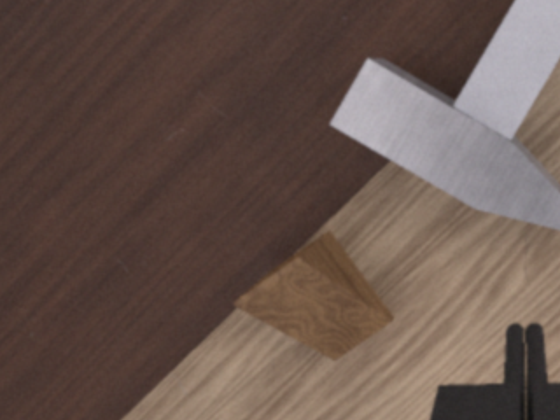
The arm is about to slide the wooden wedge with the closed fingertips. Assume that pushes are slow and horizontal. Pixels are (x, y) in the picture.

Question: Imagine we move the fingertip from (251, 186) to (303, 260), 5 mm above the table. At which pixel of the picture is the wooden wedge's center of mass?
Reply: (314, 292)

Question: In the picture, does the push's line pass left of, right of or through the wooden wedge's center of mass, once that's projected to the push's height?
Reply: Through it

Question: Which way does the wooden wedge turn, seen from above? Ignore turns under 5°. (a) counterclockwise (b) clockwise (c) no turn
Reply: c
